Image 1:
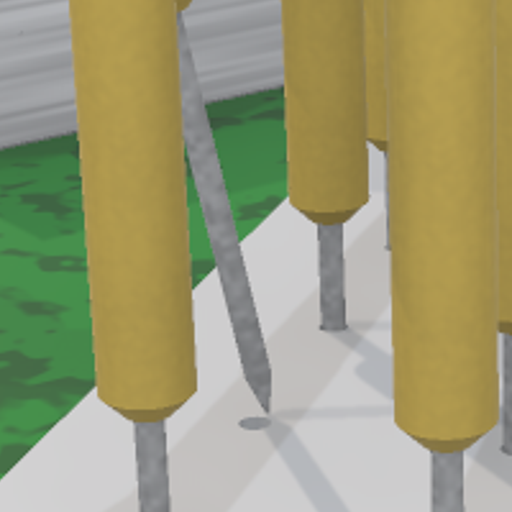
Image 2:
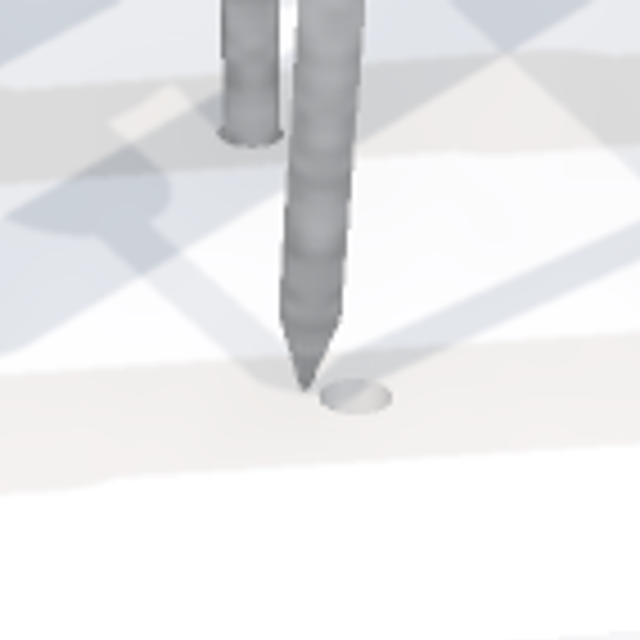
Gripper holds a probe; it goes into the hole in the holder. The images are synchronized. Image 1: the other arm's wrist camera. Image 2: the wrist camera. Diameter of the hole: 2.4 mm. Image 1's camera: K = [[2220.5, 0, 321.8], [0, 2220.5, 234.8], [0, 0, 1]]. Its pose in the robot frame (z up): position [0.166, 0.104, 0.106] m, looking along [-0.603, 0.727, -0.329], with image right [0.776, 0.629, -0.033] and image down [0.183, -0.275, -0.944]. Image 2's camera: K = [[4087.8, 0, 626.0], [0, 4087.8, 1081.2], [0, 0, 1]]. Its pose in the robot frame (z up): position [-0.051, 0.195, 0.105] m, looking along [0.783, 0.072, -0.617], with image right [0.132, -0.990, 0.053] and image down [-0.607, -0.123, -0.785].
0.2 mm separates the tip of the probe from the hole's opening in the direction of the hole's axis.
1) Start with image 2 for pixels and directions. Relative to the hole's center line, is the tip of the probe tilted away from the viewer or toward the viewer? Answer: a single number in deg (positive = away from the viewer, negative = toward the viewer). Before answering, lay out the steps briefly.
If it were straight, the probe would be seen about 61° from end-on
It's seen about 50° from end-on
Its back end leans 61 - 50 = 11° toward the viewer, so its tip points away from the viewer
Final answer: 11
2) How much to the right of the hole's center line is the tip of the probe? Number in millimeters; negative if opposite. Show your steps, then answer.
Tip at (304, 388), hole at (355, 396)
Gap along the axis ≈ 0.2 mm
Pushed straight in, it lands at (304, 392)
Its miss has a component of 51.1 px to the left
Scale that way ≈ 30.73 px/mm
Offset = 51.1 / 30.73 = 1.7 mm
Final answer: -1.7
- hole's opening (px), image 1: (254, 423)
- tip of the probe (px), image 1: (267, 413)
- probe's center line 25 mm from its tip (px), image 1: (186, 92)
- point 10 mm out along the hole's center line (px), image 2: (359, 111)
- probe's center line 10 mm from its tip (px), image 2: (322, 134)
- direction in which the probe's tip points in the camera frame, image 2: [-0.11, 0.65, 0.75]
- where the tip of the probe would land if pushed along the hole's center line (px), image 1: (268, 415)
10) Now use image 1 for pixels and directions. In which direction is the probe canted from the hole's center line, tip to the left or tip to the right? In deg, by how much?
right, 11 degrees
